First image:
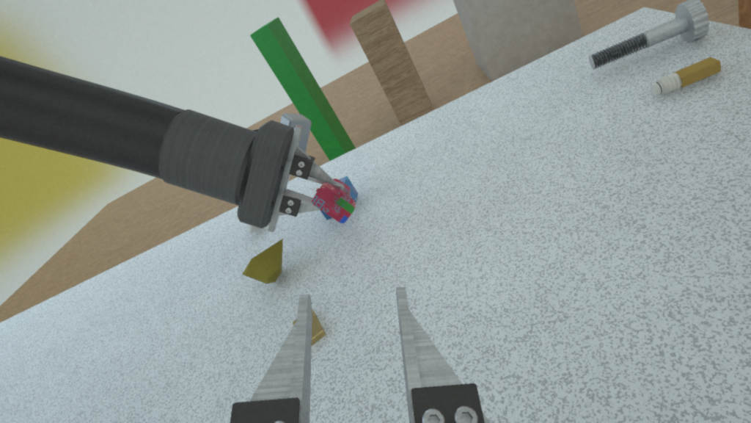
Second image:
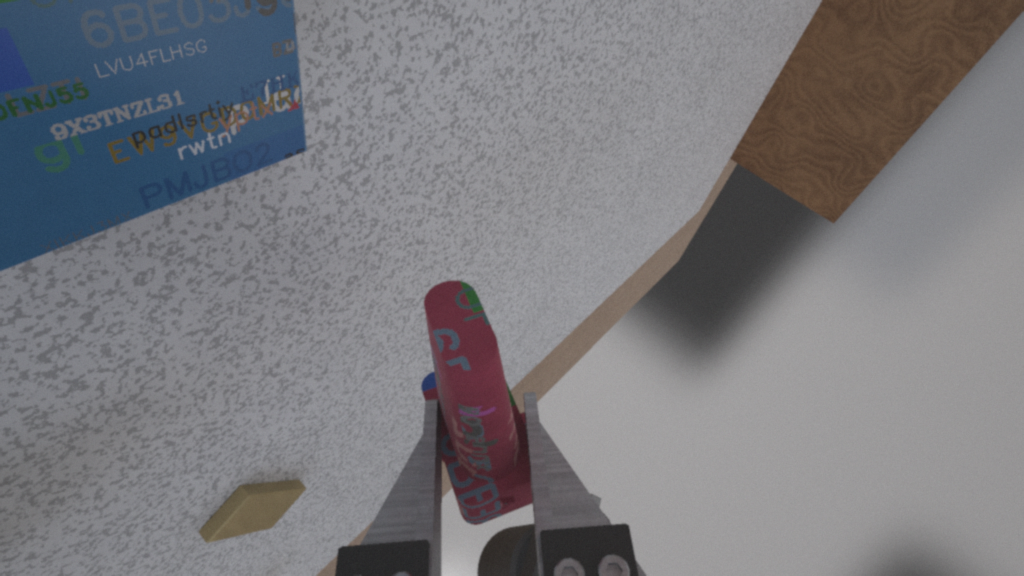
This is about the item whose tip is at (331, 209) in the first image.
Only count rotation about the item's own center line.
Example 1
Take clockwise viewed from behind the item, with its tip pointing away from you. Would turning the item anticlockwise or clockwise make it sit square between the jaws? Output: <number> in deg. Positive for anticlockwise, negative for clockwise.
-17
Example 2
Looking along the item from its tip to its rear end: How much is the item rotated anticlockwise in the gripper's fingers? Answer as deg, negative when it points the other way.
-17
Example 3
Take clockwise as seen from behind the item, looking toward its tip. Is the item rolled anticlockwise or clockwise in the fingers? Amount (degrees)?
anticlockwise, 17°
